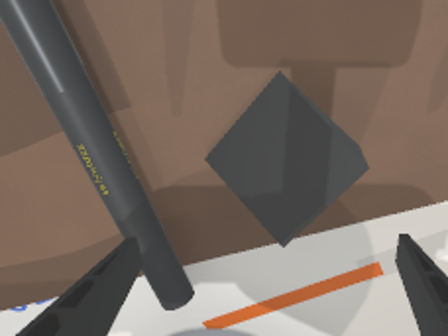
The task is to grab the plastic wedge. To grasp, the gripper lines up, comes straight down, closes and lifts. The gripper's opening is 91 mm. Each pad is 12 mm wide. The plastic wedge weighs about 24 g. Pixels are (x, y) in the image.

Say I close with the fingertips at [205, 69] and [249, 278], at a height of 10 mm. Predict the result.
It slips out of the fingers as they lift.
